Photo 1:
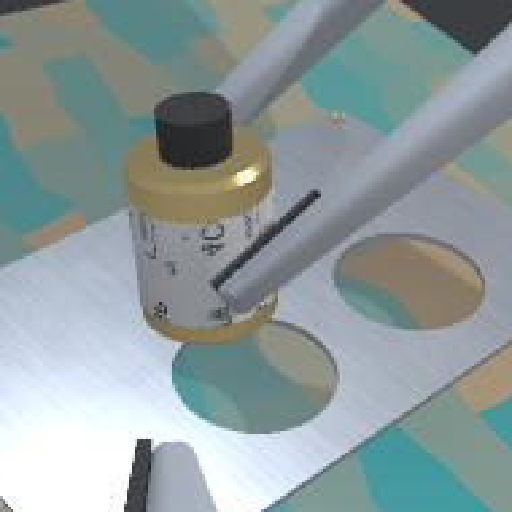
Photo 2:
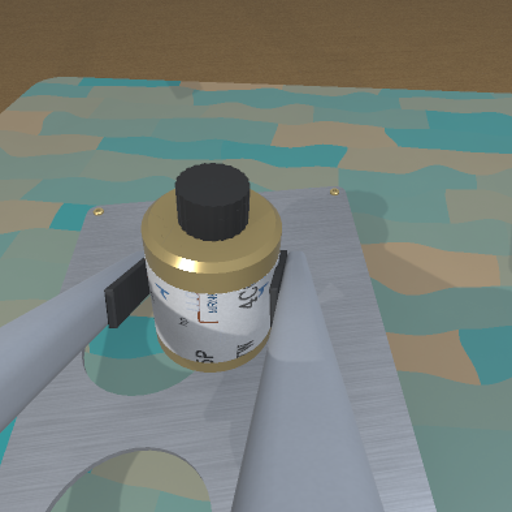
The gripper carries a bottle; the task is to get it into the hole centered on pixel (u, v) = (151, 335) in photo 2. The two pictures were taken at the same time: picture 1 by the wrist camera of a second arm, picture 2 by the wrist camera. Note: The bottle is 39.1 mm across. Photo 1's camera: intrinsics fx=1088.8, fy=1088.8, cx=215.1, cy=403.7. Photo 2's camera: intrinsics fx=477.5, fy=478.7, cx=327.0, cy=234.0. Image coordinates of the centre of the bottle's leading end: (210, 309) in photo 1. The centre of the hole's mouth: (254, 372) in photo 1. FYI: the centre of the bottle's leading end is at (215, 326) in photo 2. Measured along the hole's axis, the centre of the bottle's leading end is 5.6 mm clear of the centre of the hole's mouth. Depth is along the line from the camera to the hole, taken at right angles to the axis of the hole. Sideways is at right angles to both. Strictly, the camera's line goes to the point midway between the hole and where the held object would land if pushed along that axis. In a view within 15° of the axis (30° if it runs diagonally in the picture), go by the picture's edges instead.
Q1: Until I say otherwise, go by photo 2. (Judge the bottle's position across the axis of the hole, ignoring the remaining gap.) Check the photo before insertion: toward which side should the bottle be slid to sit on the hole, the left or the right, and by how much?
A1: The left, 21.5 mm
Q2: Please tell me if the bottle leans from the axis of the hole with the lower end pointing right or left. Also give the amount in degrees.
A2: Left, 7 degrees
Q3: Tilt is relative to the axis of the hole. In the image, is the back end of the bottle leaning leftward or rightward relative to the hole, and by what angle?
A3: Rightward, 7°
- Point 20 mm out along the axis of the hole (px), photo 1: (258, 319)
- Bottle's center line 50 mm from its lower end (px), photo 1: (196, 151)
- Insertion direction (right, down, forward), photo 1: [-0.02, 0.69, 0.72]
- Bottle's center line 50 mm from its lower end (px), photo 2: (213, 218)
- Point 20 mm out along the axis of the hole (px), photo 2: (136, 299)
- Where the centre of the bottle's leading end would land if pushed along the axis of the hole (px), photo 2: (217, 335)
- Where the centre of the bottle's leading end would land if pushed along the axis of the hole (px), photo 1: (209, 323)
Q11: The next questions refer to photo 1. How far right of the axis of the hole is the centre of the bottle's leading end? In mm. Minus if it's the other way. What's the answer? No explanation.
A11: -13.5
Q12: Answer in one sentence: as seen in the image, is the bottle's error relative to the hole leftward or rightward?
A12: Its error is leftward.
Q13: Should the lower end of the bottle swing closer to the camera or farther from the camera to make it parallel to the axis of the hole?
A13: Farther
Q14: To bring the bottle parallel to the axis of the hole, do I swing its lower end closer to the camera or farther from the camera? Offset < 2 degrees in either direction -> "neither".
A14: Farther
